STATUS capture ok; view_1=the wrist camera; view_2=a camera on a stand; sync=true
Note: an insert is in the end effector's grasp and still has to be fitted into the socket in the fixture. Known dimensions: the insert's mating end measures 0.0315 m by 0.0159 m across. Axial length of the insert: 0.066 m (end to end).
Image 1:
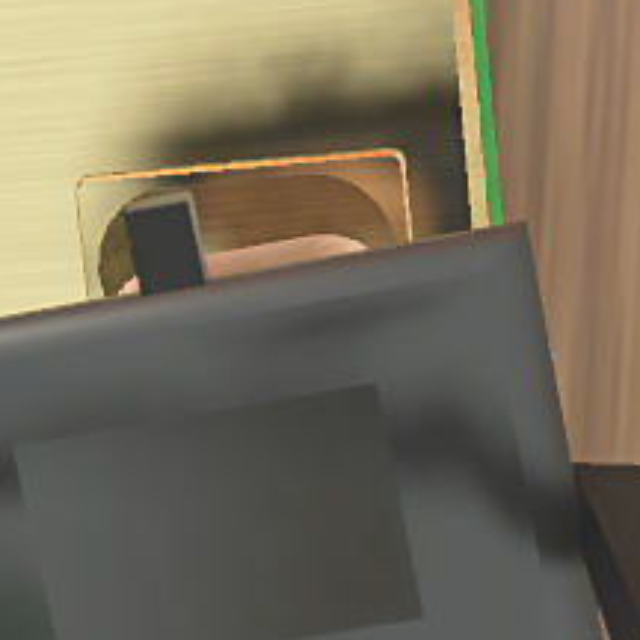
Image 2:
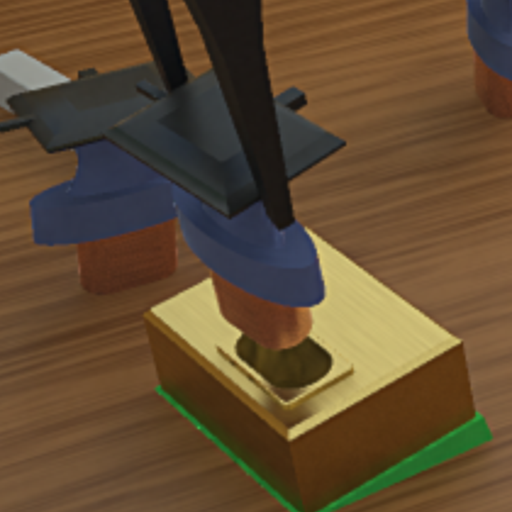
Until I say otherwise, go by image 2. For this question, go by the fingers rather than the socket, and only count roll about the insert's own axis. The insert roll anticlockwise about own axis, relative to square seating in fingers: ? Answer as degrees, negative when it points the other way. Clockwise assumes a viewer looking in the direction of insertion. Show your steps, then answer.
Across its tip, its midline runs from (244, 333) to (288, 303)
Square in the fingers, that would run from (241, 330) to (292, 306)
So it's rolled about 13° anticlockwise
Answer: 13
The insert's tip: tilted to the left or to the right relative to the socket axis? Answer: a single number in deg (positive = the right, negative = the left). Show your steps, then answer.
Tip at (266, 318)
50 mm back along its center line: (230, 171)
If it were straight, that would be at (231, 164)
The difference has a component of 2.9 px to the left
At about 3.93 px/mm, that's 2.9 / 3.93 = 0.7 mm
Its tail end leans asin(0.7 / 50) = 1° that way, so its tip points to the right
Answer: 1
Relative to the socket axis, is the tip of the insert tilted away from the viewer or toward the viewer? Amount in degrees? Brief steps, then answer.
If it were straight, the insert would be seen about 55° from end-on
It's seen about 51° from end-on
Its tail end leans 55 - 51 = 4° toward the viewer, so its tip points away from the viewer
Answer: 4° away
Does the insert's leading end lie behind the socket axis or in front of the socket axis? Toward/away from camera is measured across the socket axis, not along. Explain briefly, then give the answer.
Image 2: tip at (266, 318), socket at (283, 354)
Image 1: tip at (252, 317), socket at (246, 261)
Let g be the gap along the axis, d the offset away from image 2's camera, and s the offset to the right in image 2
s ≈ -2.3 mm
In image 2 it looks 10.3 mm out along the axis: 0.81 g + 0.59 d = 10.3
In image 1 it looks 3.5 mm across the axis (right is positive): -0.99 d - 0.16 s = 3.5
Solving: g = 15.0 mm, d = -3.2 mm
Answer: in front
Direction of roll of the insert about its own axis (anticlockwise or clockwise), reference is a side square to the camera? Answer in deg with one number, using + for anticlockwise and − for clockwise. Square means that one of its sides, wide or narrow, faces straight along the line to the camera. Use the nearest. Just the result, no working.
29
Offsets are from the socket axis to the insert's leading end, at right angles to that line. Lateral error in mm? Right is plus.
-2.3 mm
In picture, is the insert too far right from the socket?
No
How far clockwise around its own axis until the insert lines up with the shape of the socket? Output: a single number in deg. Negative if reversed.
5
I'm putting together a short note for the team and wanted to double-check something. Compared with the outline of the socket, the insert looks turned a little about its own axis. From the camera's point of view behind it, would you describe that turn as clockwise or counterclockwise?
Counterclockwise
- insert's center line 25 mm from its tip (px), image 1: (242, 383)
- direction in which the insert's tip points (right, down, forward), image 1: [0.09, -0.18, 0.98]
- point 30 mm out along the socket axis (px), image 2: (263, 265)
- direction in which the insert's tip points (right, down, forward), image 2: [0.11, 0.85, 0.51]
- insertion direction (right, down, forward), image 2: [0.11, 0.88, 0.45]
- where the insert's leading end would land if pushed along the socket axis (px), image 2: (276, 363)
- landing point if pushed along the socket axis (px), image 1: (266, 288)
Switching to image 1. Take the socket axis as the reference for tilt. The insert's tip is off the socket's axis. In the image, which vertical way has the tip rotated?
Up
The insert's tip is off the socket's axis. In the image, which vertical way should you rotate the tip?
Down
